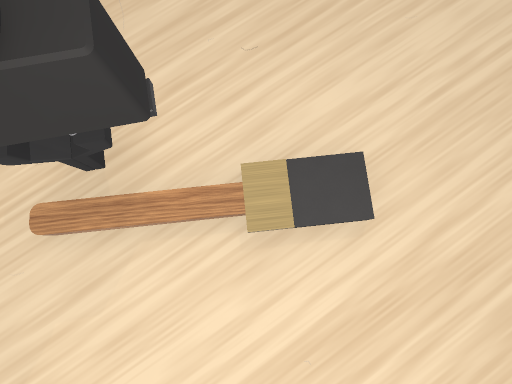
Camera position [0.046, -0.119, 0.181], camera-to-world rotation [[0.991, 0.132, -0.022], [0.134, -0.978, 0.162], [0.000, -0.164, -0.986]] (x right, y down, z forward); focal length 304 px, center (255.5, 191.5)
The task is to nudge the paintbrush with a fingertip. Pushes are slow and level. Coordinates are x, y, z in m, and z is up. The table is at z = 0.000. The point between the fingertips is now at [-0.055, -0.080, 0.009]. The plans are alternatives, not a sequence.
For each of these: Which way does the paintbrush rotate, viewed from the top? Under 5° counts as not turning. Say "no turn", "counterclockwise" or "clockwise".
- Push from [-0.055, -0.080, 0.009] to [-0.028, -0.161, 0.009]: counterclockwise
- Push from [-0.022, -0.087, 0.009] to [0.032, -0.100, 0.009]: counterclockwise
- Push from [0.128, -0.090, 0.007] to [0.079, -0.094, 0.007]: no turn
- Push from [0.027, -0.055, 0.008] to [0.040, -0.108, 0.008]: clockwise
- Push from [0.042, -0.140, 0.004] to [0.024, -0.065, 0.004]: counterclockwise
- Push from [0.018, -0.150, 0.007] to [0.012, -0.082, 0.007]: clockwise
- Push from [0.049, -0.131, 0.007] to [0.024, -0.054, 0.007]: counterclockwise
